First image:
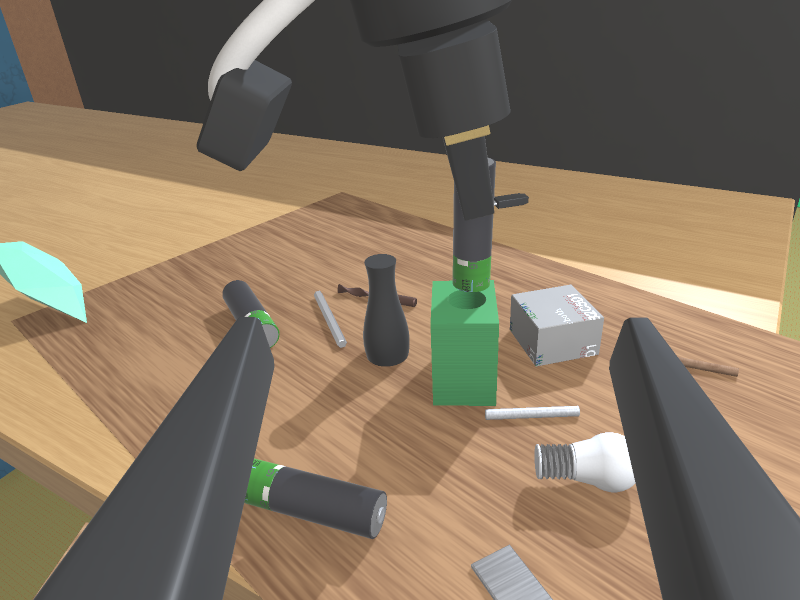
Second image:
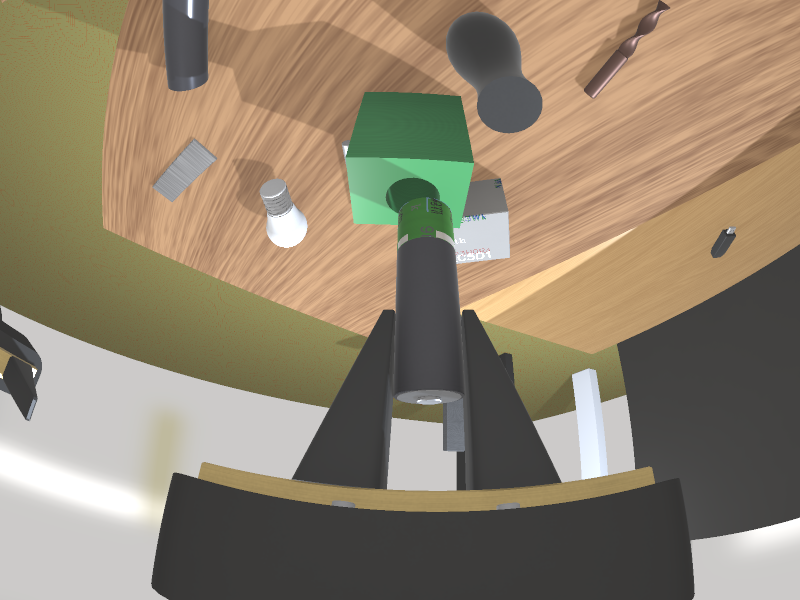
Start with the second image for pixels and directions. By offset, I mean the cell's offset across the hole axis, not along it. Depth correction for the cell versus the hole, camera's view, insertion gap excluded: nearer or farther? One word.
nearer
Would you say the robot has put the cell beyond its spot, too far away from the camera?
Yes
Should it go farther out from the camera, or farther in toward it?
Farther in toward the camera, 2.8 mm.
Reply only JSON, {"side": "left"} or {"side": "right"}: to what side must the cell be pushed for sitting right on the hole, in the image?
{"side": "left"}
